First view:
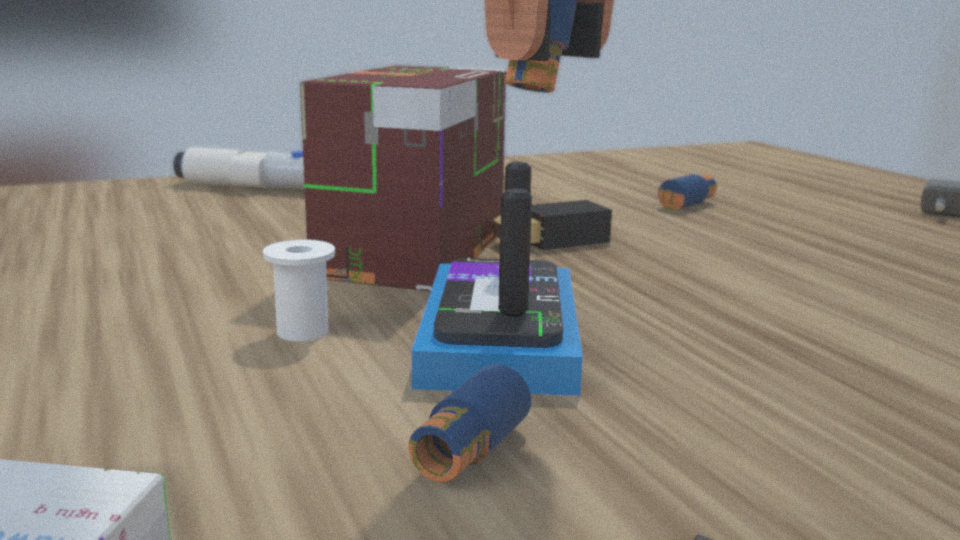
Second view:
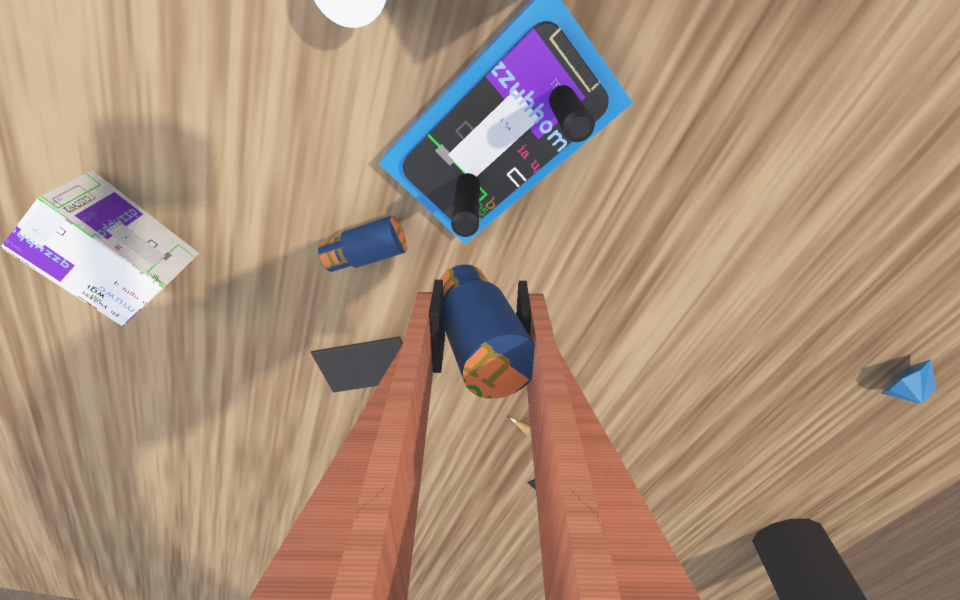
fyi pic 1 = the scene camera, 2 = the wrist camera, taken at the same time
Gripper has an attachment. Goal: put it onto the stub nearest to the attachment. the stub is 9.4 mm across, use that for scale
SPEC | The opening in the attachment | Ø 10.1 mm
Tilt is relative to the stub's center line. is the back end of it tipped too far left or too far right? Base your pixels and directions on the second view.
right
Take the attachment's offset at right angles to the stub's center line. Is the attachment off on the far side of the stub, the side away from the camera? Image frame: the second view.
Yes
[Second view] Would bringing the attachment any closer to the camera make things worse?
No
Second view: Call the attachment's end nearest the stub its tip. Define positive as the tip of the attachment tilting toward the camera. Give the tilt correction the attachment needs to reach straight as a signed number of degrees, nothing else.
5
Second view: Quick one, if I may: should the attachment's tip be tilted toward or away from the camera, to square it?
Toward
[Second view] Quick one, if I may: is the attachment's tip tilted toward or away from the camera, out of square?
Away
